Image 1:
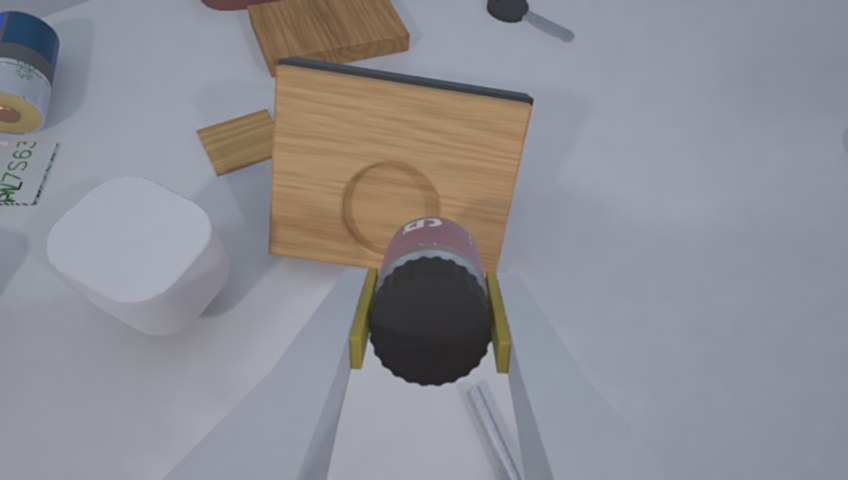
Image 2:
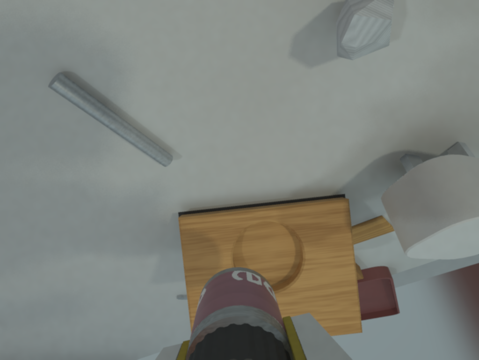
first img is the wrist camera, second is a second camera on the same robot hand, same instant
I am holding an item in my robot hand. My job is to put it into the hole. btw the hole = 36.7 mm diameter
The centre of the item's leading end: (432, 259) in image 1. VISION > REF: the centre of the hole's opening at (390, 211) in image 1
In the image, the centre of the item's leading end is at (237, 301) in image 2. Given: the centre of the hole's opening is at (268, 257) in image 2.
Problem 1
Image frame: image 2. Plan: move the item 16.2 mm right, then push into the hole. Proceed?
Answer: No. Swing the item's tail end 4° toward the camera, pivoting on its leading end. Then make that move, and guide it straight in.

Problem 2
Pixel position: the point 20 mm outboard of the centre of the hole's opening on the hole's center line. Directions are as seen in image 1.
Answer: (385, 230)

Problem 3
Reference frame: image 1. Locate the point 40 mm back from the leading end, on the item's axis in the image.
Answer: (430, 319)

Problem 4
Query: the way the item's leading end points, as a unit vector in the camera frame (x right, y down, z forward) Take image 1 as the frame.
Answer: [0.02, -0.30, 0.96]

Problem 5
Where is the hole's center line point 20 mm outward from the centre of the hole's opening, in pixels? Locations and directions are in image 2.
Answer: (272, 270)

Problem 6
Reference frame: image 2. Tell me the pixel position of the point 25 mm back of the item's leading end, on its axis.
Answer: (239, 347)

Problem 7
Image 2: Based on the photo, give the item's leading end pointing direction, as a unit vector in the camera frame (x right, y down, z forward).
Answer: [-0.02, -0.09, 1.00]

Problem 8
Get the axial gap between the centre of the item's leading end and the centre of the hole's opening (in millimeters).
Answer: 43.3 mm

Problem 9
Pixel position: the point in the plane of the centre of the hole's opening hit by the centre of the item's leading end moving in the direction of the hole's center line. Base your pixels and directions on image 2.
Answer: (237, 264)

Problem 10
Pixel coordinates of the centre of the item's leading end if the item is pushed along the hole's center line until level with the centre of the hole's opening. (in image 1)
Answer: (433, 212)
